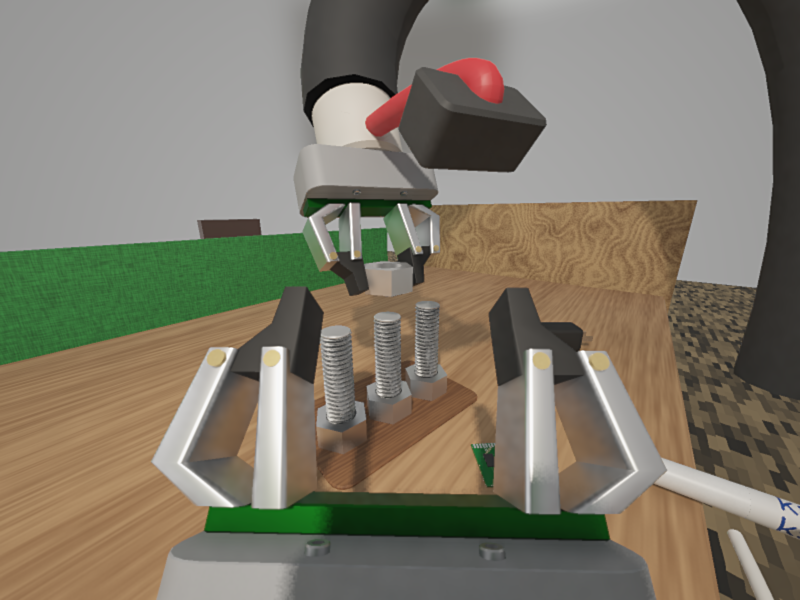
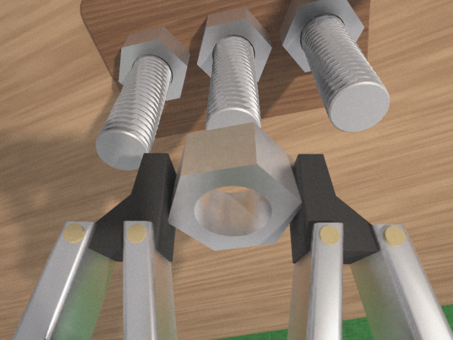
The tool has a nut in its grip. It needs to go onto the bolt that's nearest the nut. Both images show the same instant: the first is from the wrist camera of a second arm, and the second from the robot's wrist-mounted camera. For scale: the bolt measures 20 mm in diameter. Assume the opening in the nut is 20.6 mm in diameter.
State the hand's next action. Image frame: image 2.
It's lined up and straight, so guide it straight on.
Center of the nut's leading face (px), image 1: (387, 289)
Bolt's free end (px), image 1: (387, 315)
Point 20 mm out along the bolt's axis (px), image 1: (386, 288)
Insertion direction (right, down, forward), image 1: [0.00, 0.96, 0.28]
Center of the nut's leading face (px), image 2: (233, 169)
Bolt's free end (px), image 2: (233, 132)
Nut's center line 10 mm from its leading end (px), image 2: (233, 193)
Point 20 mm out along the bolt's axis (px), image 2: (233, 171)
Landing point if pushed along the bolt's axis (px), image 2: (233, 131)
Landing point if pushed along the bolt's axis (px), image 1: (387, 315)
